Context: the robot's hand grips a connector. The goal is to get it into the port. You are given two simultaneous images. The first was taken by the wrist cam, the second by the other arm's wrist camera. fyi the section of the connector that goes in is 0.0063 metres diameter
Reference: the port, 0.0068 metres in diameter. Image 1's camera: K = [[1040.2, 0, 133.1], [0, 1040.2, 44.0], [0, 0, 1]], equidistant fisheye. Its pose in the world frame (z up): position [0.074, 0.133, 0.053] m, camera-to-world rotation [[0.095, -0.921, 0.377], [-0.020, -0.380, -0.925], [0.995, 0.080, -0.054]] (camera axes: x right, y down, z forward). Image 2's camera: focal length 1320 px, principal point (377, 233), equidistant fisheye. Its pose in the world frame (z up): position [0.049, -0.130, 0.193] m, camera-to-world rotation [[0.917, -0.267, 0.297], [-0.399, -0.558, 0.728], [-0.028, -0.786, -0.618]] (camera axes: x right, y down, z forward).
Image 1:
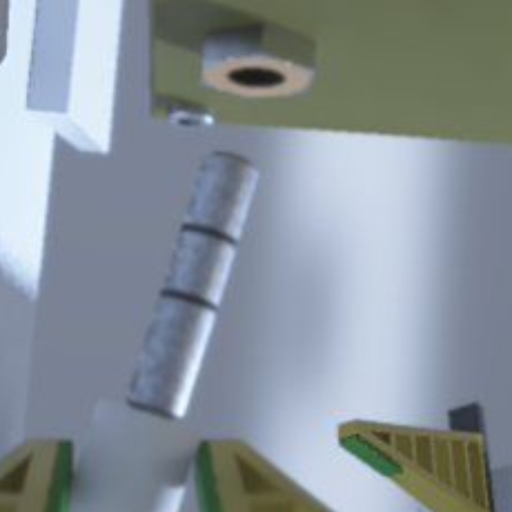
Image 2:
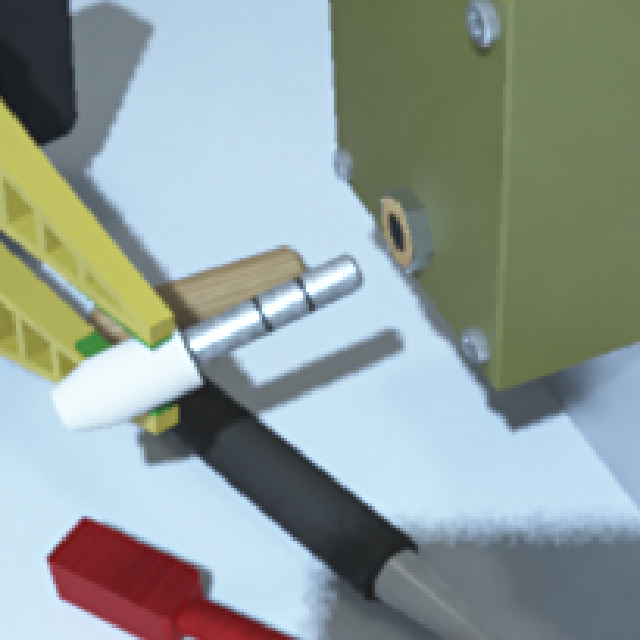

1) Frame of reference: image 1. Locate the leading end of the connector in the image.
(232, 158)

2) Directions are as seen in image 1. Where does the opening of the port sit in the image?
(256, 77)

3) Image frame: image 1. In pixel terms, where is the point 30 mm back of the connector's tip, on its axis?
(150, 416)

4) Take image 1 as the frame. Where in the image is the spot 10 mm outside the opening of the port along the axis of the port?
(251, 163)

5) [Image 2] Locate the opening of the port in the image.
(396, 232)

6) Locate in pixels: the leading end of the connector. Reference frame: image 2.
(358, 268)

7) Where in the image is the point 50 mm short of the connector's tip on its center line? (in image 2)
(73, 406)

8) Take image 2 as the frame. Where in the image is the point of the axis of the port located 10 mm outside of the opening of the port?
(339, 248)

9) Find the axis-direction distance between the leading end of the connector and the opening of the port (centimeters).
0.8 cm

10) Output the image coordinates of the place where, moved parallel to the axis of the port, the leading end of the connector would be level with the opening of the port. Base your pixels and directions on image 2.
(406, 254)

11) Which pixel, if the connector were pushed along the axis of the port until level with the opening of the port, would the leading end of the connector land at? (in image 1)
(237, 88)

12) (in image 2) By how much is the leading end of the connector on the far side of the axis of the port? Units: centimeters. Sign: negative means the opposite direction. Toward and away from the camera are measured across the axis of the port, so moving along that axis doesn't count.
-0.2

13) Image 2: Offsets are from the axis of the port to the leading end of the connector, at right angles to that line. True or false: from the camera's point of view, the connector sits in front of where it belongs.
True

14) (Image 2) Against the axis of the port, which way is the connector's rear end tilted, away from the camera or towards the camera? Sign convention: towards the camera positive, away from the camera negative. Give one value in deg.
-9

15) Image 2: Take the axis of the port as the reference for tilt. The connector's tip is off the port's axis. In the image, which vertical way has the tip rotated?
Up

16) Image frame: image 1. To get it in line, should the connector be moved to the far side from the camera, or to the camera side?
To the camera side, 4 mm.

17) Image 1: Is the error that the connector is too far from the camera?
Yes
